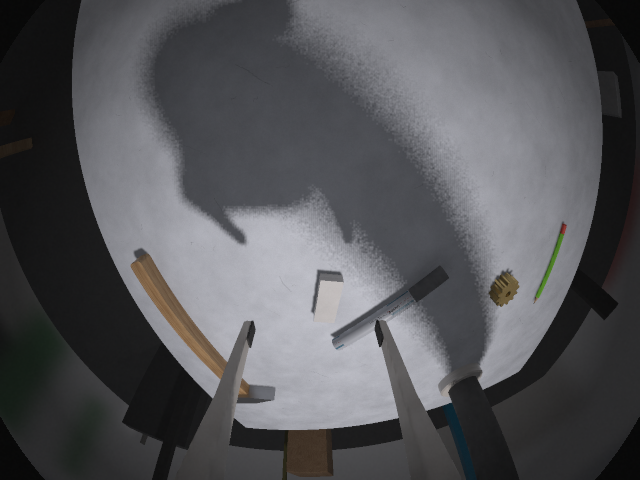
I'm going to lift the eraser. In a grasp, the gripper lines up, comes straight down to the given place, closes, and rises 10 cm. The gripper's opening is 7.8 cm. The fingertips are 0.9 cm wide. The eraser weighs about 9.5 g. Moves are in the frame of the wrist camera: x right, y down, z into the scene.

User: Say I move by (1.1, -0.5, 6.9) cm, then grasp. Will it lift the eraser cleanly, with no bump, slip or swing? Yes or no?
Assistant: Yes
